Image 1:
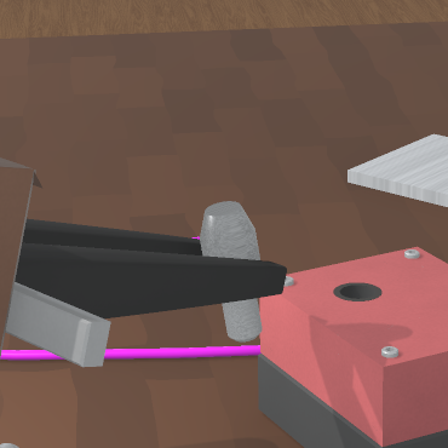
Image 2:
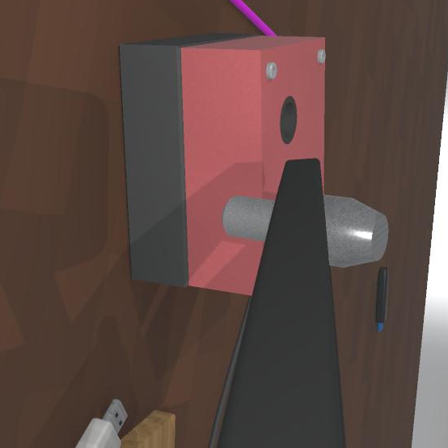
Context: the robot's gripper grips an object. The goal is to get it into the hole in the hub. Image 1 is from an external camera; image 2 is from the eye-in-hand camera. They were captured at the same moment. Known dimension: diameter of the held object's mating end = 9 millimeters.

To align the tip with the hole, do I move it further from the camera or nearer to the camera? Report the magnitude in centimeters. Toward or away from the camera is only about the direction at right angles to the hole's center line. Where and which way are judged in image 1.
further, 3.28 cm
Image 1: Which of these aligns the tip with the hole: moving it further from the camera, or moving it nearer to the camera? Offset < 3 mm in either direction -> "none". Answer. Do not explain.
further
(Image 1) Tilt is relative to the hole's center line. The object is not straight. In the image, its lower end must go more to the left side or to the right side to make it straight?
left
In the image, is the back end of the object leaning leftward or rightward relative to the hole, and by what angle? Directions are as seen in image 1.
Leftward, 8°
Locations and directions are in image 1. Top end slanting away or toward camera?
toward
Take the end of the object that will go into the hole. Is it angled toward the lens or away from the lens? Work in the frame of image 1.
Away from the lens
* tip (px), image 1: (245, 336)
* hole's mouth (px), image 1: (357, 292)
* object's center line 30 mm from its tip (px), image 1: (226, 229)
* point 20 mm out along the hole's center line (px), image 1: (357, 223)
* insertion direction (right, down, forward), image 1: [0.02, 0.96, 0.28]
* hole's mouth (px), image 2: (288, 120)
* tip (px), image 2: (229, 215)
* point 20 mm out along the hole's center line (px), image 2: (359, 124)
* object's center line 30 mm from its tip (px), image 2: (353, 233)
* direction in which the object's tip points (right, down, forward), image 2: [-0.88, -0.07, 0.47]
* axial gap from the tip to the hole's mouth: 0.15 cm
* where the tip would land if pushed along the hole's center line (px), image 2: (223, 214)
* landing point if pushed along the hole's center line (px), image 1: (245, 341)
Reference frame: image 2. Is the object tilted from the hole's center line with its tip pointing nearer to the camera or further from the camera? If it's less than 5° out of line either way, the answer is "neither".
further
